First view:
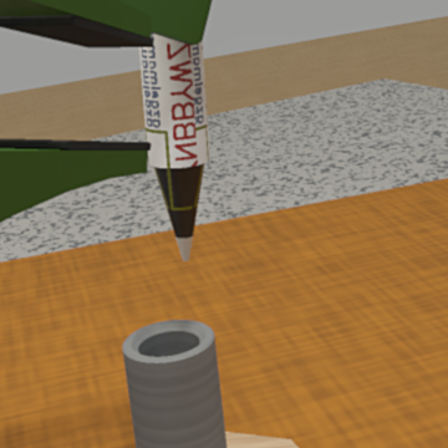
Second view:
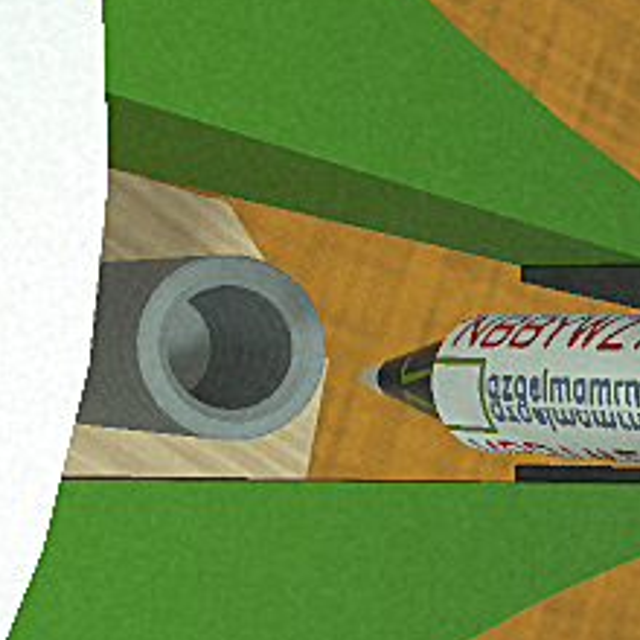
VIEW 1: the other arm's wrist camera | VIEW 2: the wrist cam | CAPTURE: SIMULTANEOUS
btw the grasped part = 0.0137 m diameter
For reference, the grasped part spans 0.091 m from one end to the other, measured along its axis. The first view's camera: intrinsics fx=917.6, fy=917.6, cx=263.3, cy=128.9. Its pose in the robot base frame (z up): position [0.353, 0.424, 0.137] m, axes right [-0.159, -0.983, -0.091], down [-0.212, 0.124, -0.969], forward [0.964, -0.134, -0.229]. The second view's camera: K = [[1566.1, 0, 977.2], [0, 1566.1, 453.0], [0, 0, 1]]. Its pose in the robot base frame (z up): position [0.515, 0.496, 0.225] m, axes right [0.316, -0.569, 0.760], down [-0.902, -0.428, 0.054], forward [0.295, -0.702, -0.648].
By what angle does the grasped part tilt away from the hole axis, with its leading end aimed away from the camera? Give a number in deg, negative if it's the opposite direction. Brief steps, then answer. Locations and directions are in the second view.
Leading end at (364, 376)
30 mm back along its center line: (532, 383)
If it were straight, that would be at (519, 383)
The difference has a component of 13.4 px farther from the camera
At about 8.87 px/mm, that's 13.4 / 8.87 = 1.5 mm
Its back end leans asin(1.5 / 30) = 3° that way, so its leading end points closer to the camera
Final answer: -3
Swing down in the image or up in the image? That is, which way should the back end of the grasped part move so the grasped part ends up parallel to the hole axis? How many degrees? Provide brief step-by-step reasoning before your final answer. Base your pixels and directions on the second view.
Leading end at (364, 376)
30 mm back along its center line: (532, 383)
If it were straight, that would be at (519, 383)
The difference has a component of 0.1 px up in the image
At about 10.21 px/mm, that's 0.1 / 10.21 = 0.0 mm
Its back end leans asin(0.0 / 30) = 0° that way
Final answer: 0 deg
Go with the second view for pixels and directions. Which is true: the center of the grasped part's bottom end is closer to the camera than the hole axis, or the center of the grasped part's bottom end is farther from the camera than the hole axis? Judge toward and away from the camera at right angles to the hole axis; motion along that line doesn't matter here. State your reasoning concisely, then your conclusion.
The second view: leading end at (364, 376), hole at (237, 347)
The first view: leading end at (186, 260), hole at (168, 339)
Let g be the gap along the axis, d the offset away from the second view's camera, and s the offset downward in the second view
s ≈ 2.8 mm
In the second view it looks 12.6 mm out along the axis: 0.41 g + 0.91 d - 0.02 s = 12.6
In the first view it looks 16.8 mm out along the axis: 0.9 g + 0.19 d - 0.38 s = 16.8
Solving: g = 18.7 mm, d = 5.5 mm
Final answer: Farther
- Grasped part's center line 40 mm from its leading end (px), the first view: (173, 87)
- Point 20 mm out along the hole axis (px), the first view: (158, 258)
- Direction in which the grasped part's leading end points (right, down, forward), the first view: [0.05, 0.98, 0.20]
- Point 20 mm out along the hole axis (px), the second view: (322, 349)
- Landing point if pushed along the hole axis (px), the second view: (284, 373)
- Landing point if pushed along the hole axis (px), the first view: (194, 335)
